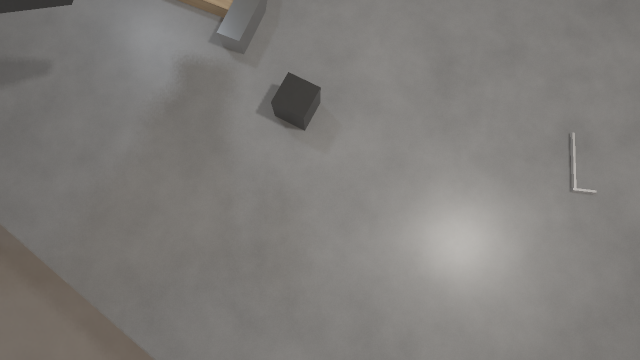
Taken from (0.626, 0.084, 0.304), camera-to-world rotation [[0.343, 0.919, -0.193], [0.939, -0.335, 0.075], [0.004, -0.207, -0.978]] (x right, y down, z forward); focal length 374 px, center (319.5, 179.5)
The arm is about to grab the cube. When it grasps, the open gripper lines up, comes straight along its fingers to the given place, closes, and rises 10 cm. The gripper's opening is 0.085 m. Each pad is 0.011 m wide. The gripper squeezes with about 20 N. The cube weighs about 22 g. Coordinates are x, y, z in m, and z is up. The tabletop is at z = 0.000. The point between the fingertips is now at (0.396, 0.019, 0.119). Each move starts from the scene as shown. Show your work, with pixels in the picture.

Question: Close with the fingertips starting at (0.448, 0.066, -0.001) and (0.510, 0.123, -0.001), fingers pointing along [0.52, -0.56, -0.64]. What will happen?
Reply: Open fingertips: (230, 73) and (315, 114)
Their height above the table: -0.001 m
Way in: a finger hits the hammer at (243, 27).
Answer: A finger hits the hammer on the way in.

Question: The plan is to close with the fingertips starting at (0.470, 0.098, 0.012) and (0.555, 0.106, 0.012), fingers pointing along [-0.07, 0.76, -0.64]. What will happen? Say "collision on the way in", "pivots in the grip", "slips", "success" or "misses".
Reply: Open fingertips: (271, 76) and (313, 164)
Their height above the table: 0.012 m
Way in: clear.
The fingers overlap it by 0.019 m from their tips.
They meet a corner or a slope.
That's too steep for friction to hold.
Answer: slips

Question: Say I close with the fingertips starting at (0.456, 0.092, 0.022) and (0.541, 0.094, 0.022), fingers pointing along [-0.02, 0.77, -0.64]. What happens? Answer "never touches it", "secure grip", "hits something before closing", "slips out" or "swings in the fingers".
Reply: Open fingertips: (256, 58) and (293, 150)
Their height above the table: 0.022 m
Way in: clear.
The fingers overlap it by 0.006 m from their tips.
They meet a corner or a slope.
That's too steep for friction to hold.
Answer: slips out

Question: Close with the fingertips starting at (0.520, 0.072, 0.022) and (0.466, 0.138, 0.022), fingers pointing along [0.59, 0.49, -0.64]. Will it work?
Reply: Open fingertips: (258, 136) and (313, 51)
Their height above the table: 0.022 m
Way in: clear.
The fingers overlap it by 0.009 m from their tips.
Width at the pads: 0.029 m
Once gripped, the pads press on it head-on.
Weight: about 22 g
Center of mass: (296, 102)
The pads can hold that.
Answer: Yes

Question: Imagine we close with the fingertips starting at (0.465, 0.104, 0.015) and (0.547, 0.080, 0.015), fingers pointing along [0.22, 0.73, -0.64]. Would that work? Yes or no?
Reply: Open fingertips: (276, 67) and (280, 165)
Their height above the table: 0.015 m
Way in: clear.
The fingers overlap it by 0.010 m from their tips.
They meet a corner or a slope.
That's too steep for friction to hold.
Answer: No
